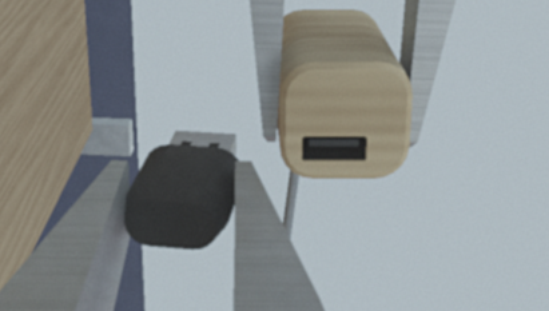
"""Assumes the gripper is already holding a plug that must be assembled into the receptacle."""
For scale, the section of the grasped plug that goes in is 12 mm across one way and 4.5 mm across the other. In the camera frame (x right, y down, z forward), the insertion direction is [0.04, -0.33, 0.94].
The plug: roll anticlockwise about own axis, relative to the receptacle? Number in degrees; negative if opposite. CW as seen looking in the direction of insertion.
0
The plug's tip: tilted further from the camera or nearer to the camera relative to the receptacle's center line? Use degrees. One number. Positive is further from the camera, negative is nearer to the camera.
-5
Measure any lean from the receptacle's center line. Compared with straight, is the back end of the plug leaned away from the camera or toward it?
Away from the camera
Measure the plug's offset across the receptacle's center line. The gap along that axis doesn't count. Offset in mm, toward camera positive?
4 mm
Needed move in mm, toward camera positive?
-4 mm
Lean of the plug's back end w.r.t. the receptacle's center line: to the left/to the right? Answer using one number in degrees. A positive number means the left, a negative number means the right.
+9
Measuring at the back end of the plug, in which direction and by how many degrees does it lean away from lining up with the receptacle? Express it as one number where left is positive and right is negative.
+9°
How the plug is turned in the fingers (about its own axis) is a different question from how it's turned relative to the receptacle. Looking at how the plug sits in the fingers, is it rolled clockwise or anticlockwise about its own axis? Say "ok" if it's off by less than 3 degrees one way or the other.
ok
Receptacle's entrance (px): [334, 148]
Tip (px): [205, 142]
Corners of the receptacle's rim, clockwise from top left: [302, 136], [367, 136], [366, 161], [301, 161]
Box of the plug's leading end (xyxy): [175, 129, 236, 154]
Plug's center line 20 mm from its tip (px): [185, 190]
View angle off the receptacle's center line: 20 degrees
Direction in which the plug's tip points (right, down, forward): [0.19, -0.43, 0.88]
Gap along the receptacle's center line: 2 mm
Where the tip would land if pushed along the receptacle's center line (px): [206, 138]
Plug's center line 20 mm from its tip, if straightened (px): [202, 179]
